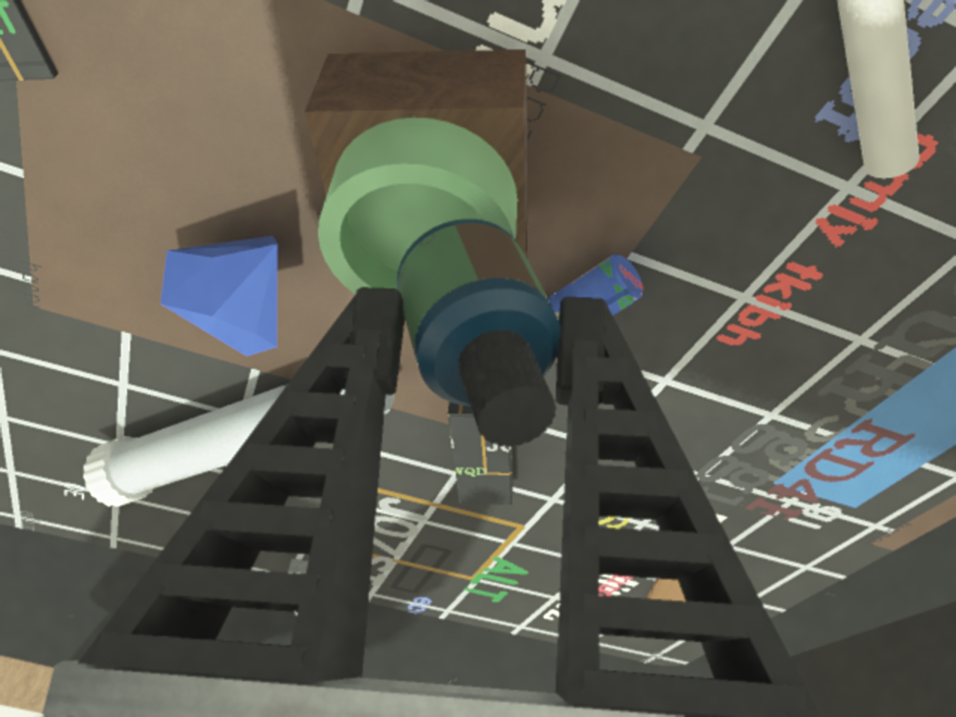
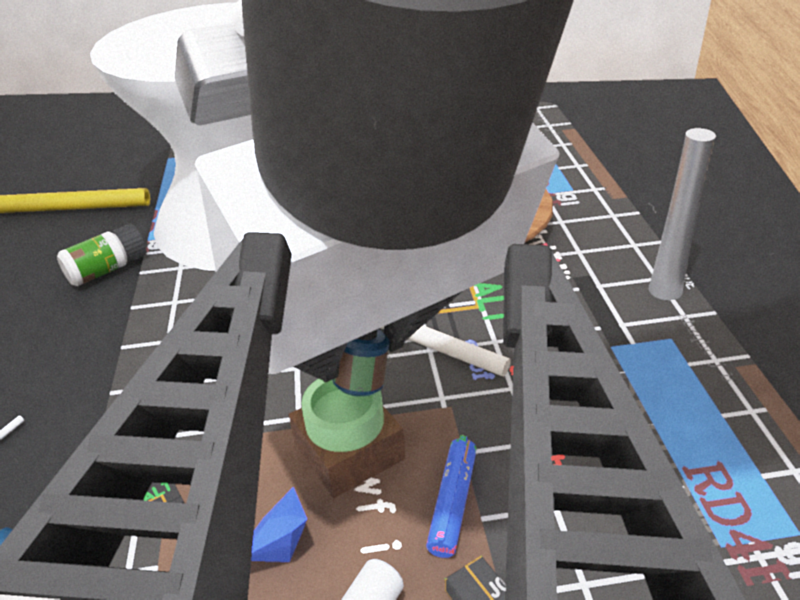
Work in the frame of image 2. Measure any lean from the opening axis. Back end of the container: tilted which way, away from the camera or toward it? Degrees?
Away from the camera, 15°

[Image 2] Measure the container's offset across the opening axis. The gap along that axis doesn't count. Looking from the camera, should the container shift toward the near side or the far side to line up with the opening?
Near side

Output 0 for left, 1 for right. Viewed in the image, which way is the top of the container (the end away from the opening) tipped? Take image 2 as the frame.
1

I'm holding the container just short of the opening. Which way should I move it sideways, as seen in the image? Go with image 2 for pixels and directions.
Left.

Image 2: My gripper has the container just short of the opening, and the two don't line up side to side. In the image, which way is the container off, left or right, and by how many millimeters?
Right, 7.1 mm
